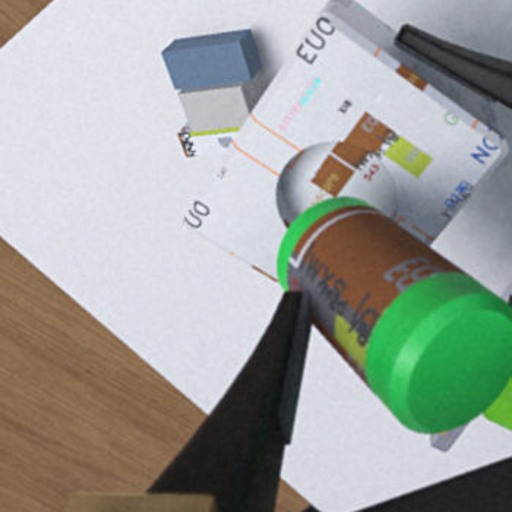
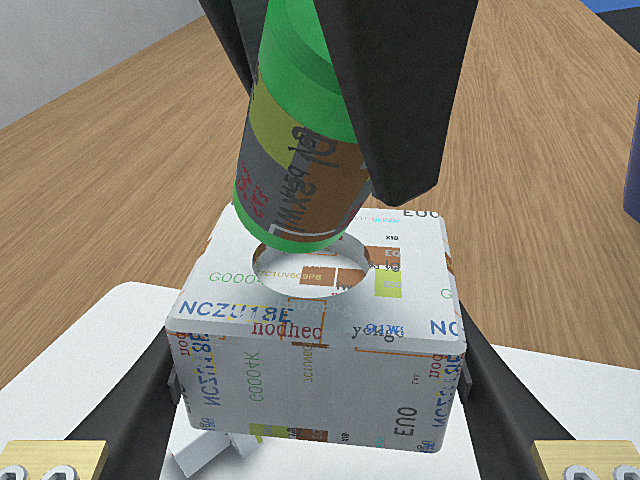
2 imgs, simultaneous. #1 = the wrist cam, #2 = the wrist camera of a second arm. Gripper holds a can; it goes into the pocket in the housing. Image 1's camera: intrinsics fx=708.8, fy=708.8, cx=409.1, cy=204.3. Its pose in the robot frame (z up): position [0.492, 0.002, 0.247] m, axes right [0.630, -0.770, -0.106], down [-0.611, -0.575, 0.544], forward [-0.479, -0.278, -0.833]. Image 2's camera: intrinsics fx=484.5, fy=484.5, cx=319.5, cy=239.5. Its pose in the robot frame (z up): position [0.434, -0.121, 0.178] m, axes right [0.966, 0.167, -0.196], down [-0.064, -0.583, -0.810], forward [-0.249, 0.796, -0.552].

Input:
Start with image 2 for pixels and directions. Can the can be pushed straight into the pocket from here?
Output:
Not yet. Tilt the can's tail end 14° left and 29° farther from the camera, pivoting on its leading end. Move the can 4.1 mm right and 2.0 mm farther from the camera. Then push it straight in.
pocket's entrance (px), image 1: (336, 199)
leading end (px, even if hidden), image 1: (329, 250)
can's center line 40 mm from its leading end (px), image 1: (433, 343)
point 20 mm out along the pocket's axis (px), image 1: (328, 237)
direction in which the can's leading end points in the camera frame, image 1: [-0.53, -0.35, 0.77]
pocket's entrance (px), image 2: (311, 258)
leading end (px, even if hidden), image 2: (291, 202)
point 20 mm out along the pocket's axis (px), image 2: (310, 185)
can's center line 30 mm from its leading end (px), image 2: (329, 113)
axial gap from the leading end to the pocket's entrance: 17.0 mm
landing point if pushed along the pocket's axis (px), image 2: (294, 263)
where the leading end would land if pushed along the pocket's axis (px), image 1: (337, 217)
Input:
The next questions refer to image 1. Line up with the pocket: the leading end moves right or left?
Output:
left
